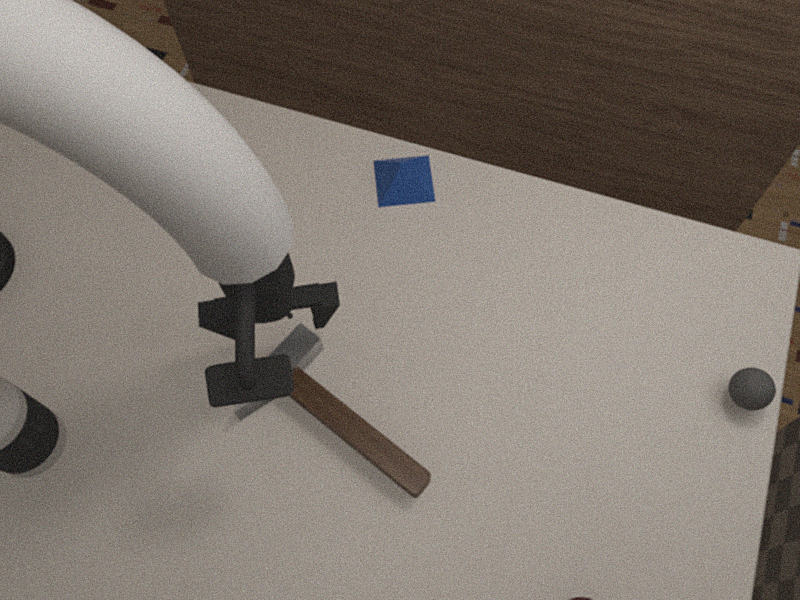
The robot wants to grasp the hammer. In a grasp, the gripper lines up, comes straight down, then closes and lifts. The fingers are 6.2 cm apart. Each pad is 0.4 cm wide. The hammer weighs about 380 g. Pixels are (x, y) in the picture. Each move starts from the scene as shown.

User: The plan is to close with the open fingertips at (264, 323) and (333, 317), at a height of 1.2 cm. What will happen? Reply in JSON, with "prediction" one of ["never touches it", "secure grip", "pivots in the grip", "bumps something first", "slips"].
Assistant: {"prediction": "never touches it"}

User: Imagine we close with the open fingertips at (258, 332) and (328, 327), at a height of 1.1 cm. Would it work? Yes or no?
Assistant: No
